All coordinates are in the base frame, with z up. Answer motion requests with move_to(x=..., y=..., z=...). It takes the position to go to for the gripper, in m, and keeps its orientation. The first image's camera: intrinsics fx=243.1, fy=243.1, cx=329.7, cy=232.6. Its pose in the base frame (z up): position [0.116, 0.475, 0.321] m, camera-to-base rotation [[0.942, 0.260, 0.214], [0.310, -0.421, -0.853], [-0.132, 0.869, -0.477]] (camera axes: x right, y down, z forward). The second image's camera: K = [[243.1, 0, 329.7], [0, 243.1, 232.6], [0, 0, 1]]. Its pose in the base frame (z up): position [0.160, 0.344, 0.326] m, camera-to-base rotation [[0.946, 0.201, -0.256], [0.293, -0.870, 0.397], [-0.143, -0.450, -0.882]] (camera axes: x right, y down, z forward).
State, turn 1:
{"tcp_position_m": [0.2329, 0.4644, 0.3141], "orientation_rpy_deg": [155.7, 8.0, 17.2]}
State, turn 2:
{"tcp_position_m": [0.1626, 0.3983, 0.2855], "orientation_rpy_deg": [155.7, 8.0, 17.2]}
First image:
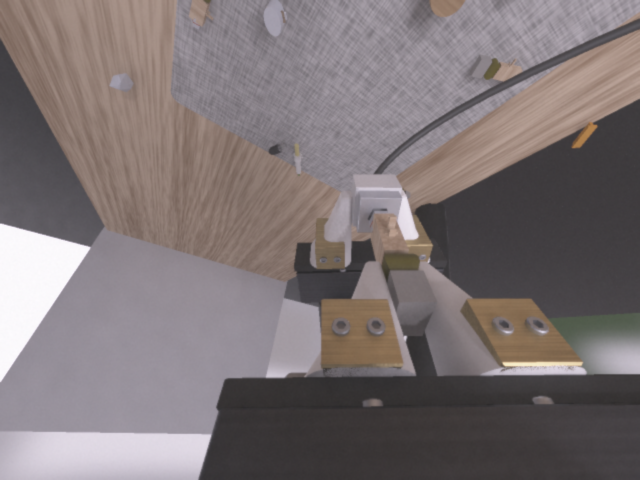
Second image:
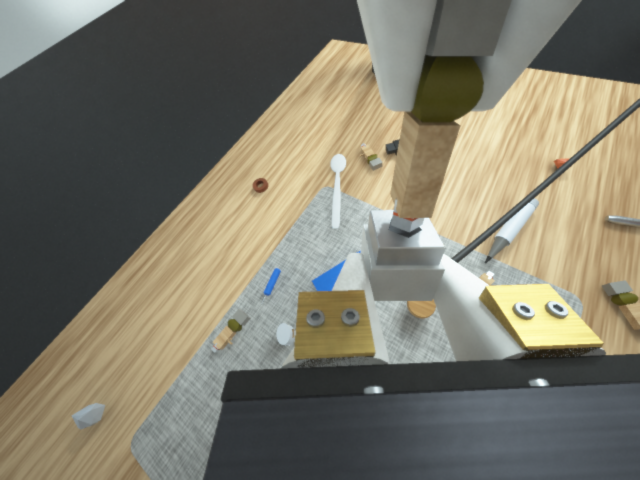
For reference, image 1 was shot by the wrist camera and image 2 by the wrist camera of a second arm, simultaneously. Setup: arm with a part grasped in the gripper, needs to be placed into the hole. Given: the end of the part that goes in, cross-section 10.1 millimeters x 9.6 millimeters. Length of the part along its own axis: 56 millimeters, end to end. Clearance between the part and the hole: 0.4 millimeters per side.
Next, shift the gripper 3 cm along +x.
move_to(x=0.1926, y=0.3983, z=0.2855)

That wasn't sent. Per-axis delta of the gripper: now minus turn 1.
[-0.0703, -0.0661, -0.0286]
